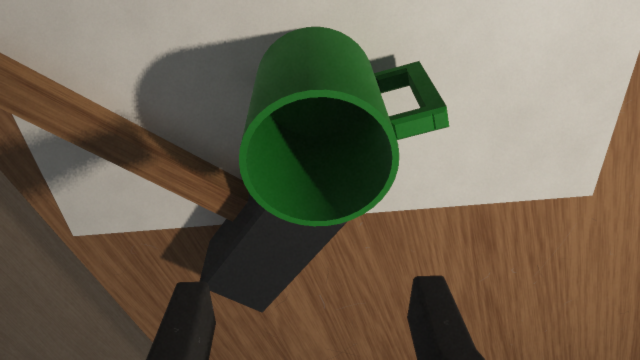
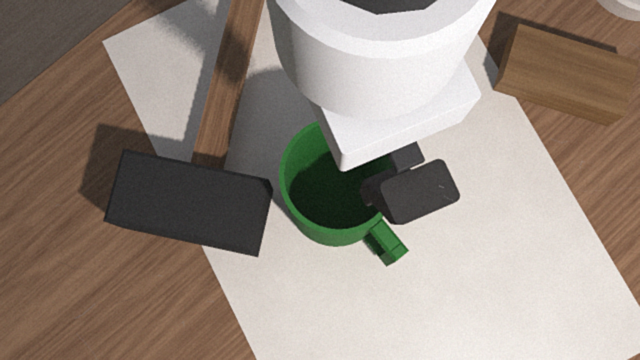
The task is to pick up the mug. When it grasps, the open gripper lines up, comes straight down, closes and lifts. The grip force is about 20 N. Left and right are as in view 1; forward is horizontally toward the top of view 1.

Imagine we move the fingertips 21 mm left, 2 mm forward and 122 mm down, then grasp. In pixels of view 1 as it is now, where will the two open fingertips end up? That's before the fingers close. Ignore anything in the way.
(209, 121) and (326, 119)

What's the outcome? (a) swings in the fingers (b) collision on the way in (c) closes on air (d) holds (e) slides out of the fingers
d

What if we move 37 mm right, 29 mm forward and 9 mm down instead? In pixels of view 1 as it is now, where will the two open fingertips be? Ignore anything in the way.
(330, 211) and (538, 206)

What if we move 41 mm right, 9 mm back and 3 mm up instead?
(343, 329) and (535, 323)

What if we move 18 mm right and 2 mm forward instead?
(268, 297) and (466, 292)

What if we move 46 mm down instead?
(231, 212) and (387, 209)

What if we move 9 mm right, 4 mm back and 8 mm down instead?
(245, 292) and (429, 287)

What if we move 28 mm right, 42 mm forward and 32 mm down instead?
(300, 135) and (492, 132)

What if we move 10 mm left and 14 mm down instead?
(190, 271) and (373, 267)
